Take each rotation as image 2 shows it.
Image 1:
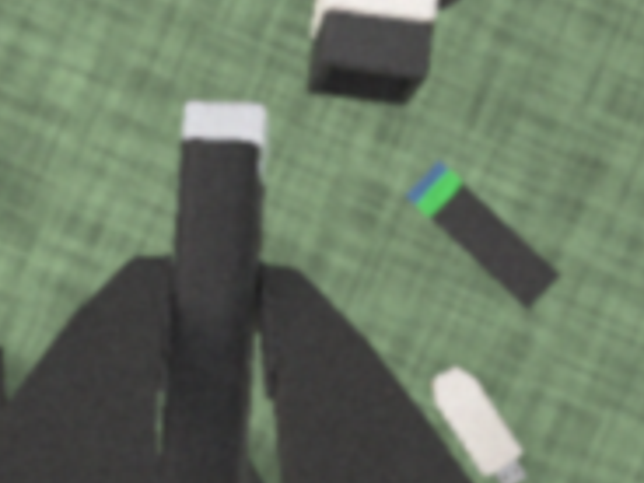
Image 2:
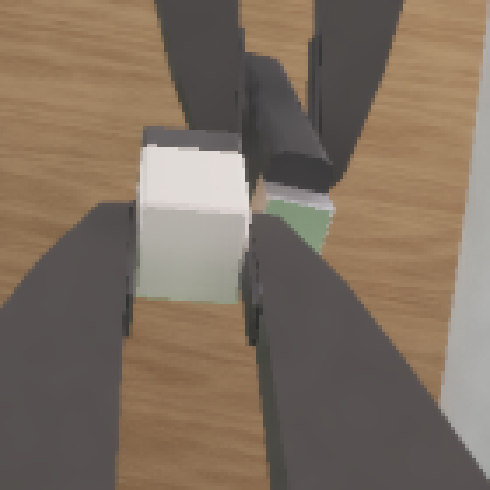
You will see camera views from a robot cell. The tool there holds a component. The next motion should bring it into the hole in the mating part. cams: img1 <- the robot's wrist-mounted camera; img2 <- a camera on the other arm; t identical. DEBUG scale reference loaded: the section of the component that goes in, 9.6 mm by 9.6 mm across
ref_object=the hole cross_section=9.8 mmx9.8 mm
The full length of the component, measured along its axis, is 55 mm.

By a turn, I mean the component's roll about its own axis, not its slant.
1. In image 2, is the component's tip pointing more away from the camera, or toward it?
toward
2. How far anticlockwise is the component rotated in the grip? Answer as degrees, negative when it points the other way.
-9.5
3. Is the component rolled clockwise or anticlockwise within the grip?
clockwise
